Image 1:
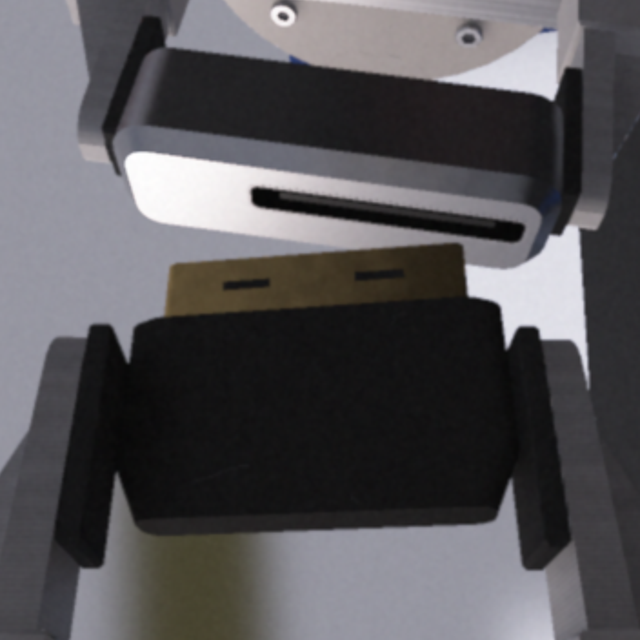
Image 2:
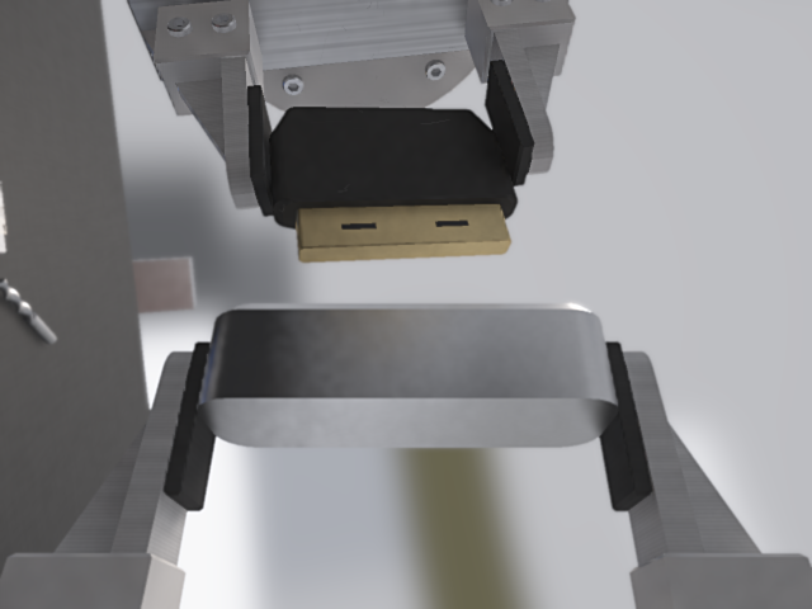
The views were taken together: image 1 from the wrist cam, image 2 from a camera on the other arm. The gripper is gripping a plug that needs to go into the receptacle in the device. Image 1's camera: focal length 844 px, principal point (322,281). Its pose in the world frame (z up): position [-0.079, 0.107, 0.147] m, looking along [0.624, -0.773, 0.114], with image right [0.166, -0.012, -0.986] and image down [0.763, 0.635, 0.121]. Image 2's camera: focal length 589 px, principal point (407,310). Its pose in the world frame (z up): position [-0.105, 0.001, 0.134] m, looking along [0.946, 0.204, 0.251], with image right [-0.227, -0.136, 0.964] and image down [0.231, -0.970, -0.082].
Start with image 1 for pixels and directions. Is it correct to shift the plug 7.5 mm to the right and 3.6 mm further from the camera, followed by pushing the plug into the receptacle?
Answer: No. Swing the plug's rear end 9° to the left, pivoting on its leading end. Turn it 8° clockwise, as seen from its rear end. Then make that move, and push it straight in.
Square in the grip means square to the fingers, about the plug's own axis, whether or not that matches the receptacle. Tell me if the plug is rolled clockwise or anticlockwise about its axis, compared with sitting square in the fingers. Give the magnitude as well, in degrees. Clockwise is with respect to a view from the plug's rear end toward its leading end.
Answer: anticlockwise, 8°
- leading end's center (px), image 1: (315,261)
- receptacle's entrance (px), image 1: (385,214)
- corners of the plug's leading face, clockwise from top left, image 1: (167,262), (463,240), (463,260), (177,280)
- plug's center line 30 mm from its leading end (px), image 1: (313,517)
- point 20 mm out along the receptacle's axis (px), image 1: (364,354)
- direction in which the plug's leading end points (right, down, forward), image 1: [0.00, -0.85, 0.52]
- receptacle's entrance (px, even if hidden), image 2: (361,323)
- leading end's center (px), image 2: (408,251)
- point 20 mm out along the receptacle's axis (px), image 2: (365,223)
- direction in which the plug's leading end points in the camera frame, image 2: [0.16, 0.84, -0.51]
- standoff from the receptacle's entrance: 10.9 mm
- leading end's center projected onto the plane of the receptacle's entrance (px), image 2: (408,310)
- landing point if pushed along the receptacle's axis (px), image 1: (329,187)
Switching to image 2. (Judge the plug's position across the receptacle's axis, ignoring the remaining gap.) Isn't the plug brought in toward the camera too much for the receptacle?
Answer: Yes
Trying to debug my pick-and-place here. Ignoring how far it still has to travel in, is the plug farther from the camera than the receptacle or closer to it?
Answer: Closer
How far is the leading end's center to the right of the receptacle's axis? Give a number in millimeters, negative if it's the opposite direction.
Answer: +7.1
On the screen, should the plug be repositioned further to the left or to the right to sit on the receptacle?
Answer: It should be repositioned further to the left.
